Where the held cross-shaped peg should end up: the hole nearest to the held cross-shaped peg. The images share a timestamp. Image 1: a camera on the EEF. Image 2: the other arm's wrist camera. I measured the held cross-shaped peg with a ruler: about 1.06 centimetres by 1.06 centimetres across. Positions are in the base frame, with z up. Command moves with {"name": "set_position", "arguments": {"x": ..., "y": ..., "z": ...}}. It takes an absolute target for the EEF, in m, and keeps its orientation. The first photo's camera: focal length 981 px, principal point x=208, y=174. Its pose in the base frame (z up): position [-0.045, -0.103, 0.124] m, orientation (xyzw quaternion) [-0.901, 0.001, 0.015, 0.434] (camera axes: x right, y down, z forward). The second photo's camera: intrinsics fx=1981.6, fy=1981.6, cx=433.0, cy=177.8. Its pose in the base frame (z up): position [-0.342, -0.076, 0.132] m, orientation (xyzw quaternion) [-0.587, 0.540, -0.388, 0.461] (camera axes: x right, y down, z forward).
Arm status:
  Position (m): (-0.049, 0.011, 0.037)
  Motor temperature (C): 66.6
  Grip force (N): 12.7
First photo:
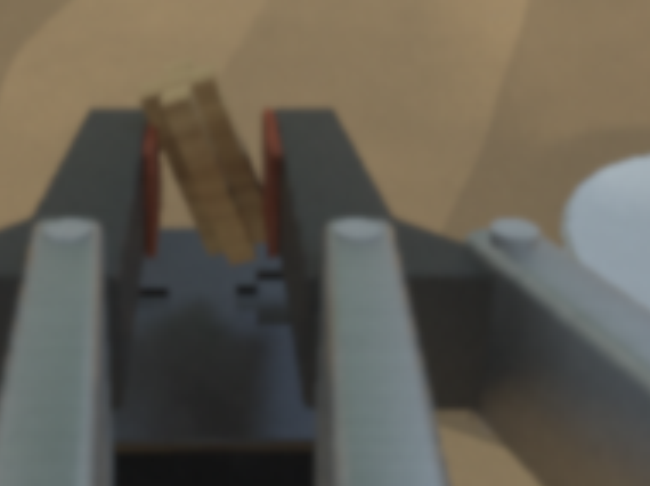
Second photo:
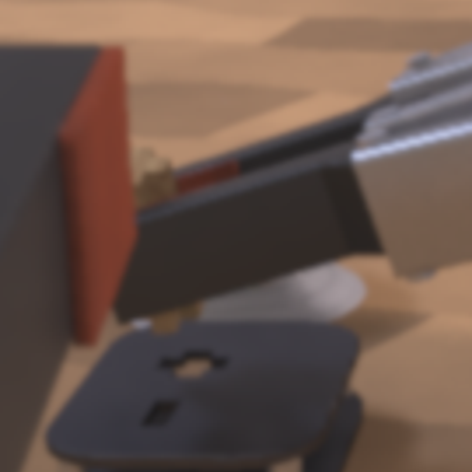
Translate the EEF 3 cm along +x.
{"name": "set_position", "arguments": {"x": -0.019, "y": 0.011, "z": 0.037}}
